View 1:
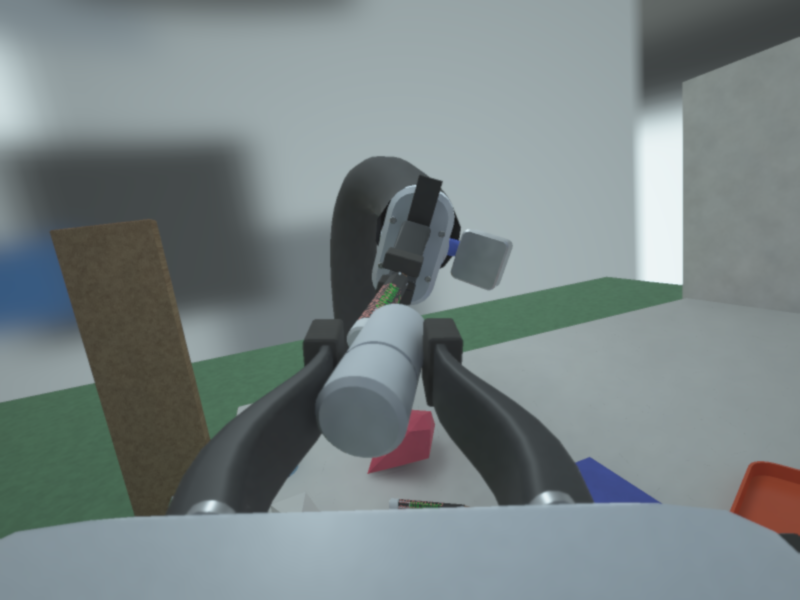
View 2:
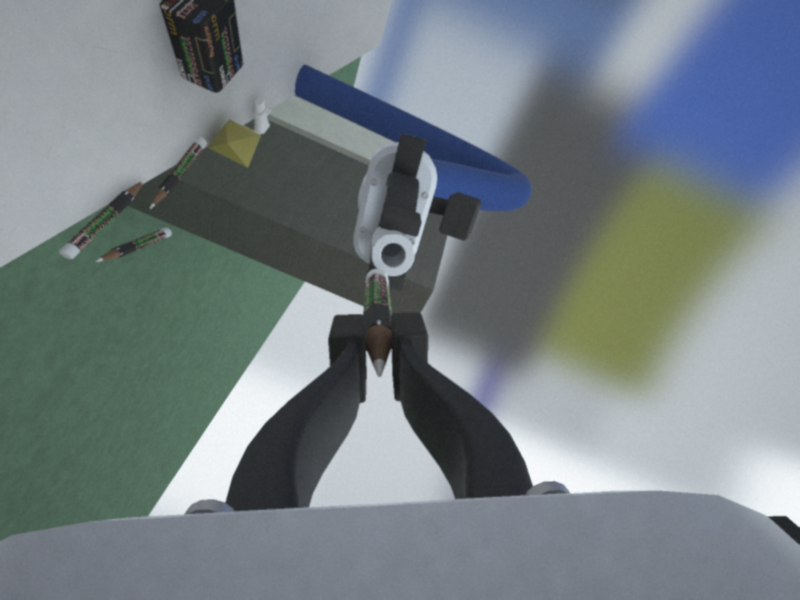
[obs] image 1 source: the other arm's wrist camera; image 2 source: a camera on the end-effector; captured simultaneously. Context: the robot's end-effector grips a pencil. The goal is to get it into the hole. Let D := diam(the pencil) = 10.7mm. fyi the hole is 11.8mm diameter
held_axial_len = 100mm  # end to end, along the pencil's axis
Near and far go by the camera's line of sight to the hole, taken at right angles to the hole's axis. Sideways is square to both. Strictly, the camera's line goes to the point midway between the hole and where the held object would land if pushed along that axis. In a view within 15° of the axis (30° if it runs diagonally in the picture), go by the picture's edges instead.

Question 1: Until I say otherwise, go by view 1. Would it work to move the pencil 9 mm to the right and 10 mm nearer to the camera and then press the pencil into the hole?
Yes. It's already straight, so go ahead.
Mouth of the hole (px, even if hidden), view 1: (397, 333)
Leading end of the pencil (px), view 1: (361, 341)
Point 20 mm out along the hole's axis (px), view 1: (406, 312)
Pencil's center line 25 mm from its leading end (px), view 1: (377, 316)
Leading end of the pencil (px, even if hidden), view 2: (377, 279)
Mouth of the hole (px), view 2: (393, 255)
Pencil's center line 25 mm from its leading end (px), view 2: (377, 292)
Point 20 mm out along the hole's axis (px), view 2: (395, 263)
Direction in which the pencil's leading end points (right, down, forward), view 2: [-0.06, -0.28, 0.96]
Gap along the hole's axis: 2 mm
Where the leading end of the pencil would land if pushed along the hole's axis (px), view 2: (376, 278)
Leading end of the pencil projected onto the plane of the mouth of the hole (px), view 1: (359, 344)
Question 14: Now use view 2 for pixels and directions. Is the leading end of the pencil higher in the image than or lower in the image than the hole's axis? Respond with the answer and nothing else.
Lower
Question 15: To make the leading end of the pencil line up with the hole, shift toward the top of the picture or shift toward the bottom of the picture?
Up
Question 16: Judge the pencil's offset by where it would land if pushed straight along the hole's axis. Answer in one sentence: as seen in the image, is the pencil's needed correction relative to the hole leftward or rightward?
Its needed correction is rightward.
